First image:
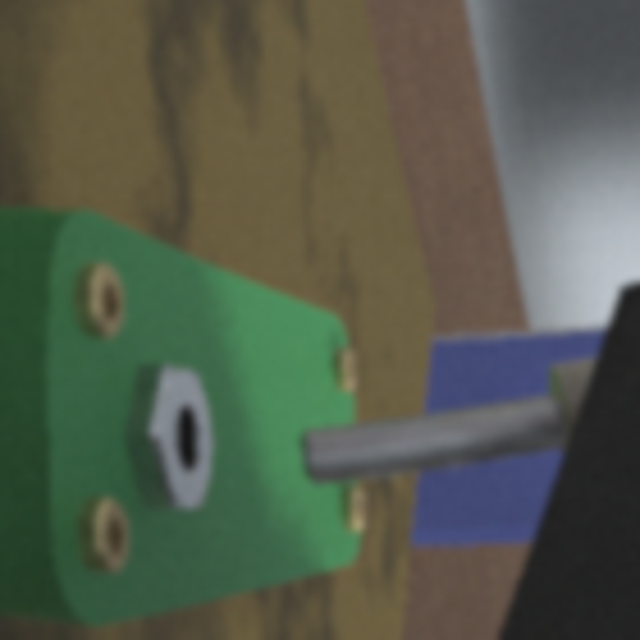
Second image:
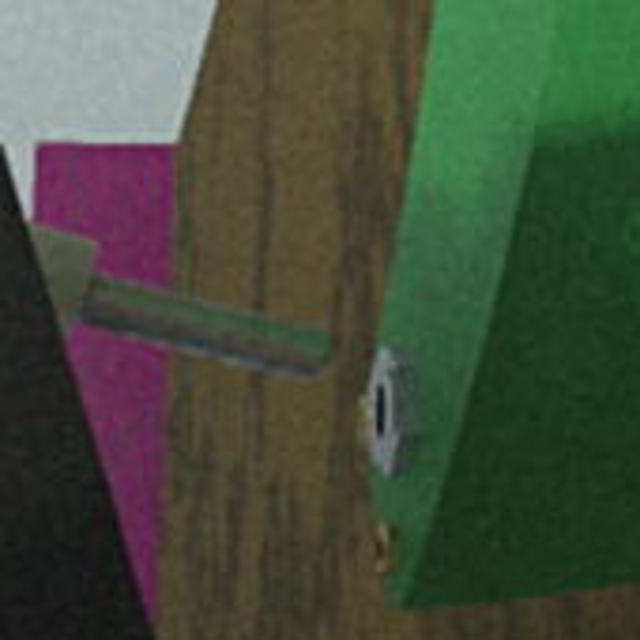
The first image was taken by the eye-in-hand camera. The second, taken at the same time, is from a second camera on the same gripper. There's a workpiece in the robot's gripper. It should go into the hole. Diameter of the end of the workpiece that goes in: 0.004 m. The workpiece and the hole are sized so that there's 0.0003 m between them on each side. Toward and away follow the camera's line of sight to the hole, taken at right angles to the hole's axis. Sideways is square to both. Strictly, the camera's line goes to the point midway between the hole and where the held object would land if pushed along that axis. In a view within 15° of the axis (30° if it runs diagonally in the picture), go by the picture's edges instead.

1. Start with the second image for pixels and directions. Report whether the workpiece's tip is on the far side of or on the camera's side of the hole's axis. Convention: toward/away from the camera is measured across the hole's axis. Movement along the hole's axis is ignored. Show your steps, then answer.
The second image: leading end at (325, 356), hole at (380, 411)
The first image: leading end at (302, 458), hole at (187, 438)
Let g be the gap along the axis, d the offset away from the second image's camera, and s the offset downward in the second image
s ≈ -4.4 mm
In the second image it looks 3.9 mm out along the axis: 0.98 g + 0.18 d = 3.9
In the first image it looks 1.3 mm across the axis (down is positive): -0.66 d + 0.75 s = 1.3
Solving: g = 5.3 mm, d = -7.0 mm
Final answer: Camera's side
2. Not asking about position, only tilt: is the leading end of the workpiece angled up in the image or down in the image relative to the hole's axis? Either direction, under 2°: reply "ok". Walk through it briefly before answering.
Leading end at (325, 356)
10 mm back along its center line: (189, 325)
If it were straight, that would be at (181, 360)
The difference has a component of 34.6 px up in the image
At about 13.5 px/mm, that's 34.6 / 13.5 = 2.6 mm
Its back end leans asin(2.6 / 10) = 15° that way, so its leading end points down in the image
Final answer: Down
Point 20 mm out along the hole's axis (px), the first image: (502, 435)
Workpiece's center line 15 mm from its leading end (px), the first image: (520, 427)
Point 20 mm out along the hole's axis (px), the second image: (109, 417)
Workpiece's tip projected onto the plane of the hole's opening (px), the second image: (398, 352)
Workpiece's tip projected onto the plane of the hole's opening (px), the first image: (229, 456)
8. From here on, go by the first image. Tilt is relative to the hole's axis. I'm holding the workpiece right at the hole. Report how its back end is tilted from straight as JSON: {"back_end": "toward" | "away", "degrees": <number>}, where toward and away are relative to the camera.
{"back_end": "away", "degrees": 15}
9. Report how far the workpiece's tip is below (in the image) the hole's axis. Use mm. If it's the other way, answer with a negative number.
1.2
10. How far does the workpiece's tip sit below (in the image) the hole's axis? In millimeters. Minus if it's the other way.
1.2
